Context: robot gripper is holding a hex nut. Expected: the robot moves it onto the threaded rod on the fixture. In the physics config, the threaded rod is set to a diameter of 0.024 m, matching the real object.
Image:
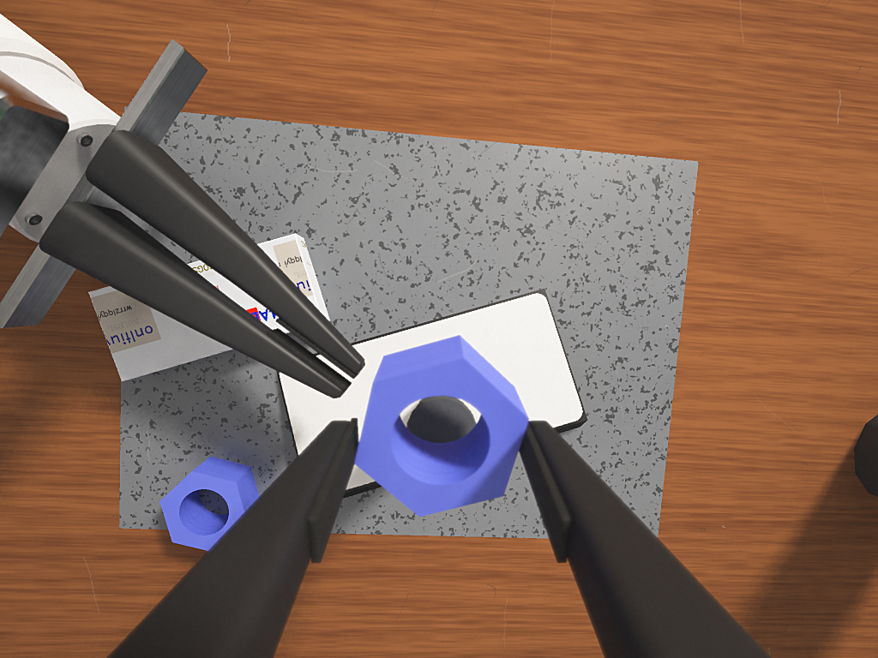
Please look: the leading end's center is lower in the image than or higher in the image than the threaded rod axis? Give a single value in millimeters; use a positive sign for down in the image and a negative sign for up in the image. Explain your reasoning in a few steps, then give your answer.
Leading end at (440, 405), threaded rod at (442, 432)
Gap along the axis ≈ 15.9 mm
Pushed straight on, it lands at (439, 403)
Its miss has a component of 29.2 px up in the image
Scale that way ≈ 3.11 px/mm
Offset = 29.2 / 3.11 = 9.4 mm
Answer: -9.4
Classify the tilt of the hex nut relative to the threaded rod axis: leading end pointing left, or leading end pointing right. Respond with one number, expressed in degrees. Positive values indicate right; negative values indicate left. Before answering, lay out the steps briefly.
Leading end at (440, 405)
20 mm back along its center line: (440, 440)
If it were straight, that would be at (441, 410)
The difference has a component of 0.9 px left
At about 4.09 px/mm, that's 0.9 / 4.09 = 0.2 mm
Its rear end leans asin(0.2 / 20) = 1° that way, so its leading end points right
Answer: 1
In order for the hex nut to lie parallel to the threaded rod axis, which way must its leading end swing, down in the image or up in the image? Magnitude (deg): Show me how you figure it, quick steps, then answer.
Leading end at (440, 405)
20 mm back along its center line: (440, 440)
If it were straight, that would be at (441, 410)
The difference has a component of 31.2 px down in the image
At about 4.18 px/mm, that's 31.2 / 4.18 = 7.5 mm
Its rear end leans asin(7.5 / 20) = 22° that way, so its leading end points up in the image
Answer: Down, 22°
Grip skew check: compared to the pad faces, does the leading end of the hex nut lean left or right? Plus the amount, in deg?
0°
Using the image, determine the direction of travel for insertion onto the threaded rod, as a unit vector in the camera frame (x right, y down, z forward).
[-0.01, 0.13, 0.99]
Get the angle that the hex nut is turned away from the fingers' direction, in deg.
0°
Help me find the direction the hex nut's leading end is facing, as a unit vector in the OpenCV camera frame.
[0.00, -0.25, 0.97]
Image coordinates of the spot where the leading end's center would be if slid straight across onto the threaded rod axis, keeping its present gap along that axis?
(443, 438)
